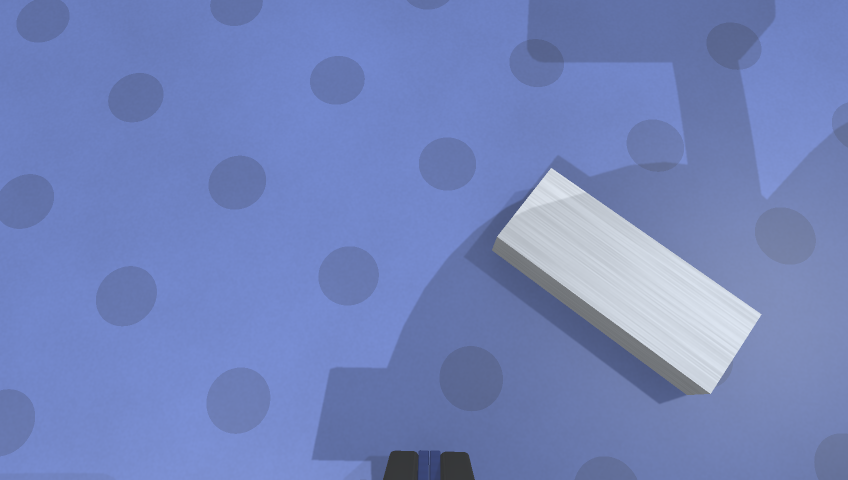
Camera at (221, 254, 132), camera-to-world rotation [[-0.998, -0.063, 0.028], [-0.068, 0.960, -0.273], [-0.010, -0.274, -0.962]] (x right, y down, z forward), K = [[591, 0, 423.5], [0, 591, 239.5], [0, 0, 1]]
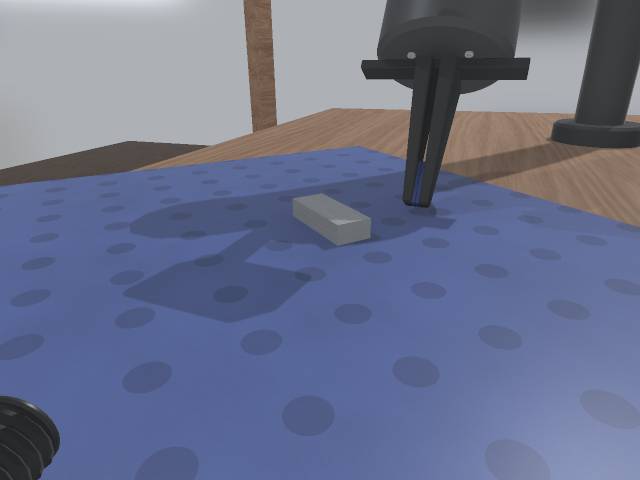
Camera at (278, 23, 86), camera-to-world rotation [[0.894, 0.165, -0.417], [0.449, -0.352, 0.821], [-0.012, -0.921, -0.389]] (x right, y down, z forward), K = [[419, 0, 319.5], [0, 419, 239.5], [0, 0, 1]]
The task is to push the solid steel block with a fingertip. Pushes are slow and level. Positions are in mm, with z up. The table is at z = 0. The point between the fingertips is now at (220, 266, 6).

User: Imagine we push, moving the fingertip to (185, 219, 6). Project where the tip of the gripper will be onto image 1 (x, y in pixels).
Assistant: (601, 253)

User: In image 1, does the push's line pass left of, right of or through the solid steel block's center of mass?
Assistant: Left of it

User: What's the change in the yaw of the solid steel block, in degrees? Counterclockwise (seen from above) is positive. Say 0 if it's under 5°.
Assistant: -29
